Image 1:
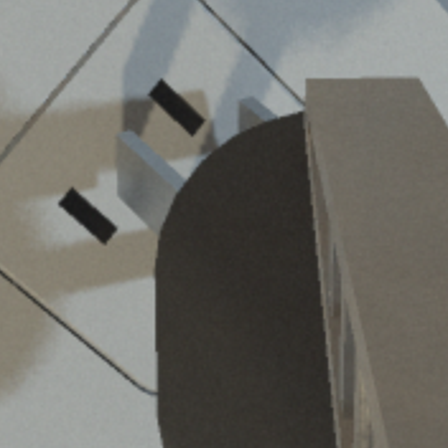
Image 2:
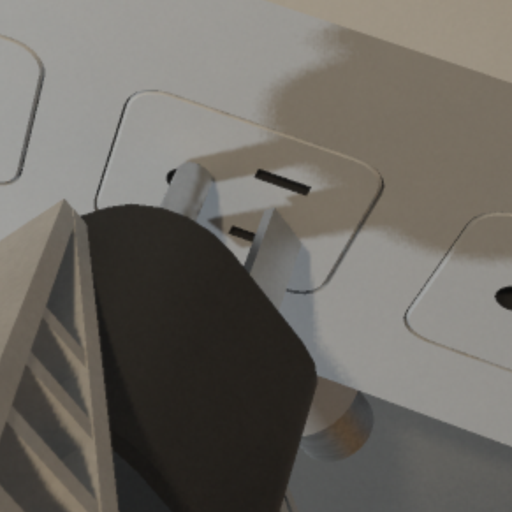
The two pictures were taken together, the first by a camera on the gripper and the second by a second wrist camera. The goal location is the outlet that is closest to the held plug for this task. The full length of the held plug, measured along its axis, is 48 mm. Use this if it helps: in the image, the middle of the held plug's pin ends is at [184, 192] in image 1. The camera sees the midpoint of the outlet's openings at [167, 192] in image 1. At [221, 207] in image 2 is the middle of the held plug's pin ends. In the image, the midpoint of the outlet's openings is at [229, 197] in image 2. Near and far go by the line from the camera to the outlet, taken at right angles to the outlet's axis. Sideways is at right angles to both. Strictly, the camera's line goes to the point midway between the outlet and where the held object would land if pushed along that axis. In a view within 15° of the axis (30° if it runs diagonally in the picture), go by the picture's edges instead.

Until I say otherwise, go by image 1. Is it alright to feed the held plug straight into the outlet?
Not yet. Tilt the held plug's rear end 5.9° toward the top of the picture and 5.1° to the near side, pivoting on its tip. Roll it 38.7° counterclockwise, as seen from its rear end. Shift the held plug 0.9 mm toward the bottom of the picture and 0.7 mm to the near side. Then slide it straight in.
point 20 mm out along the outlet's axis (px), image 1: [282, 269]
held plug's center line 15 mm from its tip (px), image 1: [269, 270]
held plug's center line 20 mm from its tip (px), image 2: [172, 323]
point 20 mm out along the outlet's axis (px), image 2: [195, 327]
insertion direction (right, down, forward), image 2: [0.31, -0.66, 0.68]
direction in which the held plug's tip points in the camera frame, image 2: [0.39, -0.56, 0.73]
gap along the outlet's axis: 1.2 mm
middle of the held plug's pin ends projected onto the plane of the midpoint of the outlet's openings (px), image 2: [223, 200]
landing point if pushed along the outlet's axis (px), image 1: [177, 188]
